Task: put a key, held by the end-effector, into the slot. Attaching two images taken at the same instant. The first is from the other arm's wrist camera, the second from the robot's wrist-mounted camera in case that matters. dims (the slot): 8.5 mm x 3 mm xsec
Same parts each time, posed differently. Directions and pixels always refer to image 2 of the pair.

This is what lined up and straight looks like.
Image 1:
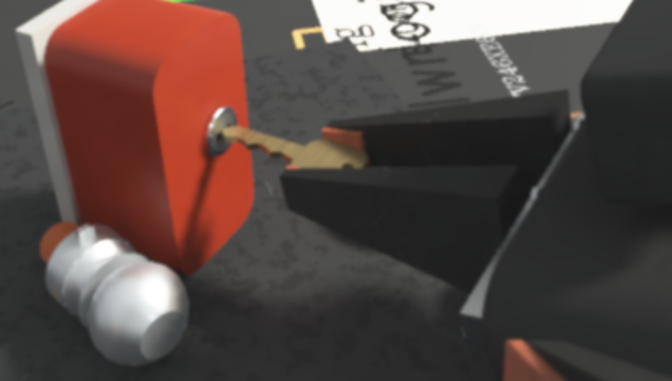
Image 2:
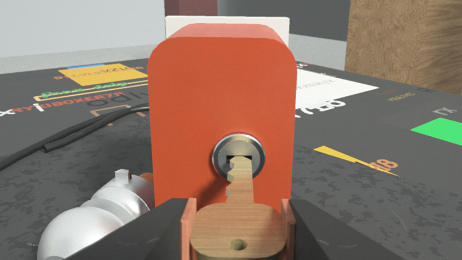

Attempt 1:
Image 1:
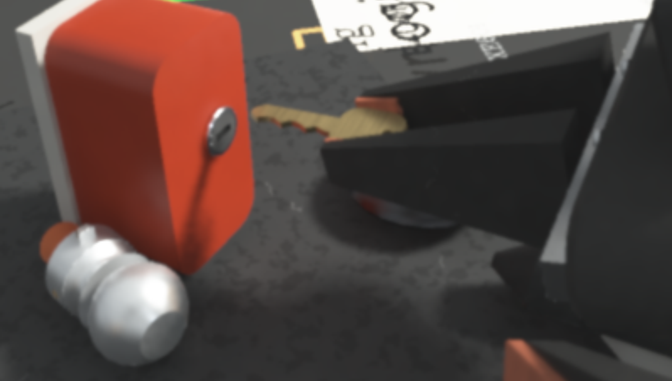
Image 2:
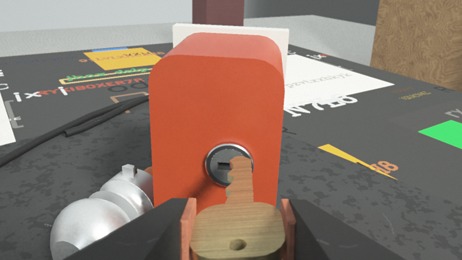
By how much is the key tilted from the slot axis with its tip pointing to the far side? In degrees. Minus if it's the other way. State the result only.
3.6
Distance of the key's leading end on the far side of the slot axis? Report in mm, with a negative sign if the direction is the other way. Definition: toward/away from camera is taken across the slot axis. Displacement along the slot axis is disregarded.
-8.9
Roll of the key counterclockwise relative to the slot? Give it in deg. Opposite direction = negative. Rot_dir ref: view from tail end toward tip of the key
6.3
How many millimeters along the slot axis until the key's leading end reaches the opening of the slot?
10.2 mm

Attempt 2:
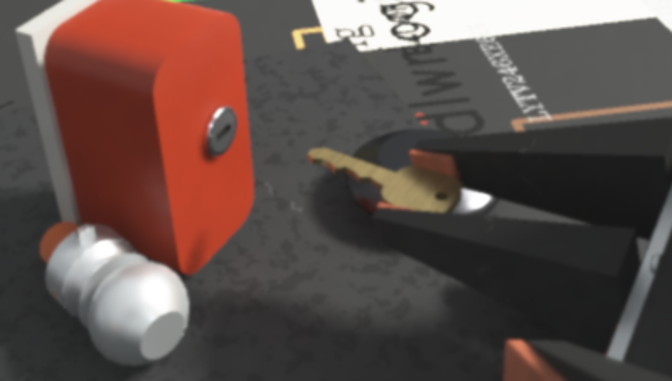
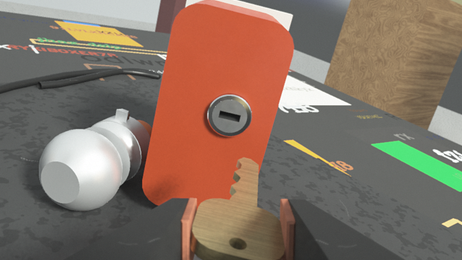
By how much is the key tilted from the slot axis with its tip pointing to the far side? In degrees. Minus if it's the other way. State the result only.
1.0
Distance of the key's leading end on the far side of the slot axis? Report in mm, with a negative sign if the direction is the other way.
5.8
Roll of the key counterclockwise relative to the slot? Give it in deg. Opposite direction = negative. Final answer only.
0.2
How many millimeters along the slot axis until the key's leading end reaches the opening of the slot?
29.1 mm

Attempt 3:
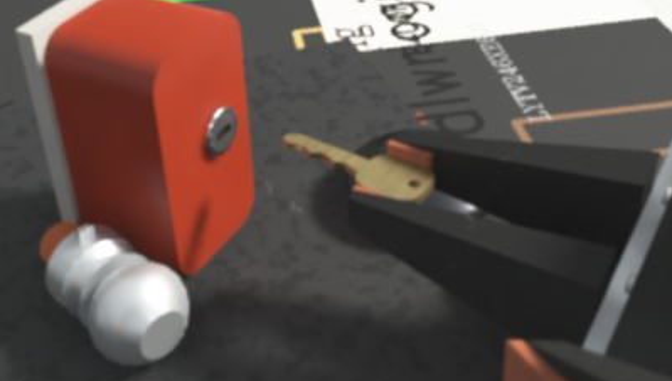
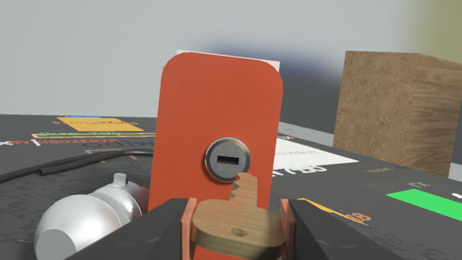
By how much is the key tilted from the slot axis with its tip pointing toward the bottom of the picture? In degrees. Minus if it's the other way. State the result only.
-1.8
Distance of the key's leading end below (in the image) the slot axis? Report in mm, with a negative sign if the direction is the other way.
0.8
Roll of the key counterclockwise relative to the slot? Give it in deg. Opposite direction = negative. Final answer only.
-5.3
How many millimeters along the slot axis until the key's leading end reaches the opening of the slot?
20.6 mm

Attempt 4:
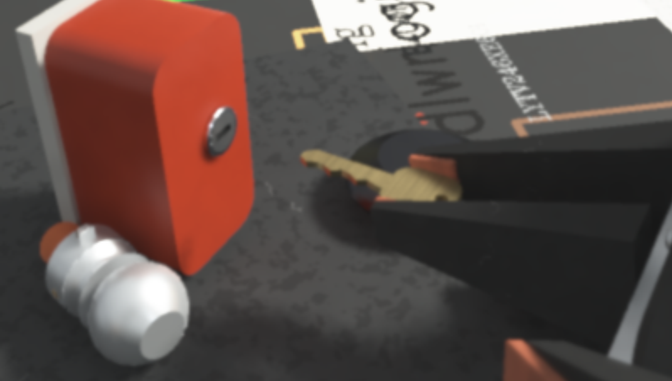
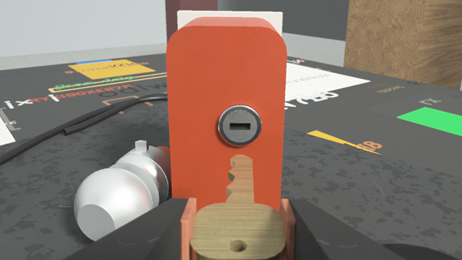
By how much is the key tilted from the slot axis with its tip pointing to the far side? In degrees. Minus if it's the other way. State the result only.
-1.0
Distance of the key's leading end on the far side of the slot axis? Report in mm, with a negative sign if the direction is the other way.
-0.2
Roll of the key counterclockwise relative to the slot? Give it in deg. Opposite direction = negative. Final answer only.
0.0
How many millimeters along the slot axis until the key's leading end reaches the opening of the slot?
30.9 mm
